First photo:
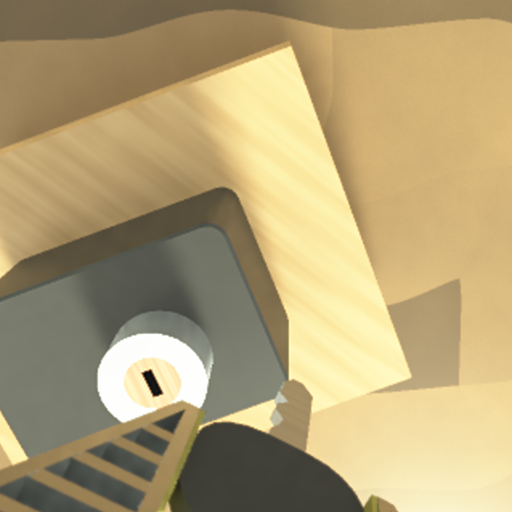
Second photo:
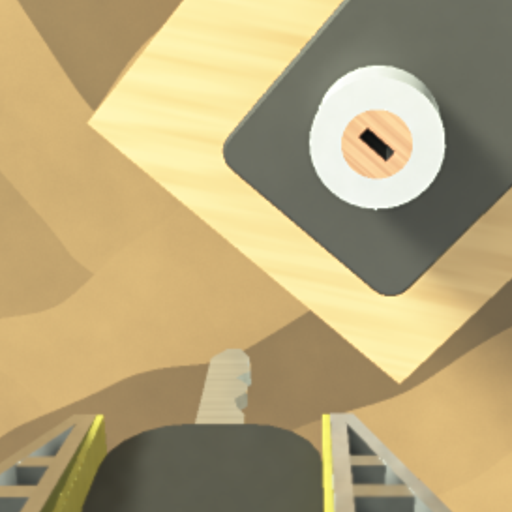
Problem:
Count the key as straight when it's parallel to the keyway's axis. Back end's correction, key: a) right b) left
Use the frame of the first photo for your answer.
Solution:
a
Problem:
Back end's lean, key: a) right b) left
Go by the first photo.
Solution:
b
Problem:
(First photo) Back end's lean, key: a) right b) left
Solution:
b
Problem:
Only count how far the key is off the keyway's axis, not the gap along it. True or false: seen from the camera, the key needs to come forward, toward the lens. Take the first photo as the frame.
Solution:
False
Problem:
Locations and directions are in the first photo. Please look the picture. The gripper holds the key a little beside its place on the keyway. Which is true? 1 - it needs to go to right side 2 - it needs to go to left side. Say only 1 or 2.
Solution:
2
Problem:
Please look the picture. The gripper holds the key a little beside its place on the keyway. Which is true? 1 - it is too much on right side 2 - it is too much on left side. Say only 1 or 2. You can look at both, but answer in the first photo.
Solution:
1
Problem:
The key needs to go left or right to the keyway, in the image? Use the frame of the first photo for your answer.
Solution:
Left
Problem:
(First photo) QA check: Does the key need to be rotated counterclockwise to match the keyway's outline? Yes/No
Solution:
No
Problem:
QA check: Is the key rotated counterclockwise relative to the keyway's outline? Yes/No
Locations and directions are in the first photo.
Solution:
Yes
